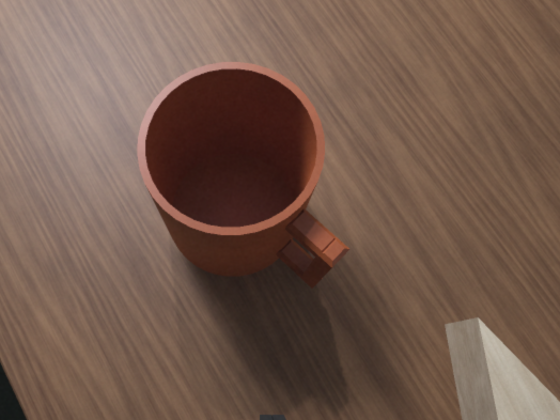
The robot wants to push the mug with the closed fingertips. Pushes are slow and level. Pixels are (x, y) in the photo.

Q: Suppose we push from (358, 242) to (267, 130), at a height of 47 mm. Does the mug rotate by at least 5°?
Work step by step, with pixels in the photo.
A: In the photo, it goes mostly up.
The center of mass is at (239, 196). Projected to the push's height, it's at (239, 190).
The push's line passes right of the center of mass.
Pushing up, right of the center of mass, turns it counterclockwise.
Answer: Yes.
